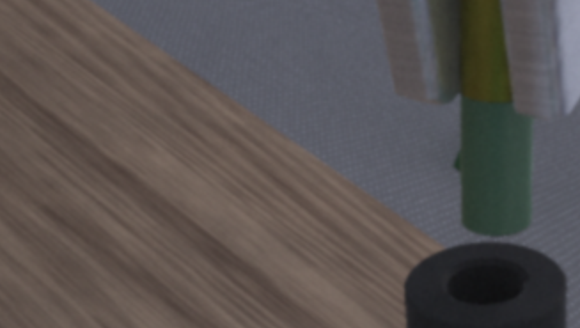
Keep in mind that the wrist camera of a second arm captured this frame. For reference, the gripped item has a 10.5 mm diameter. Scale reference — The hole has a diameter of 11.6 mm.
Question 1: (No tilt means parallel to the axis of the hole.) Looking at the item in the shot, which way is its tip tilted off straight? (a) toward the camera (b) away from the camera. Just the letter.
a

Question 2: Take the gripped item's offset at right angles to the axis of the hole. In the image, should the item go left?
Yes

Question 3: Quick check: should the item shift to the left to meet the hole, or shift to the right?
It should shift to the left.

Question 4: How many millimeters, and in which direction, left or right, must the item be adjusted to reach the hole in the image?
1.8 mm, left

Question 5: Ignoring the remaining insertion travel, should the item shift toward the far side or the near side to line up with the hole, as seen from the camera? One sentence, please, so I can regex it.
It should shift toward the near side.
